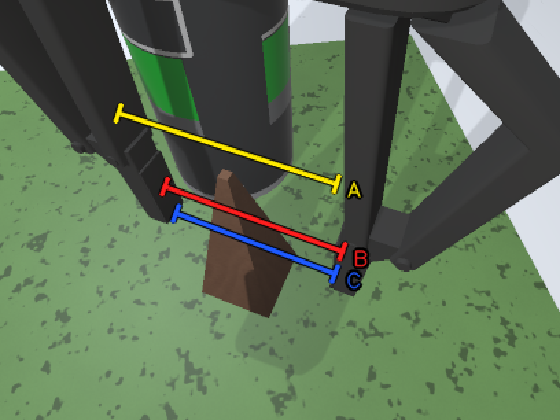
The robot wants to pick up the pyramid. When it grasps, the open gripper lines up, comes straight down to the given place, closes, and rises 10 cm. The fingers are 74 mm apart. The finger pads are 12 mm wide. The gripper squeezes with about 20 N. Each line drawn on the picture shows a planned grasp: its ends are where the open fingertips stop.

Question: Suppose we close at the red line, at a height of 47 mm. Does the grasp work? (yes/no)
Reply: yes
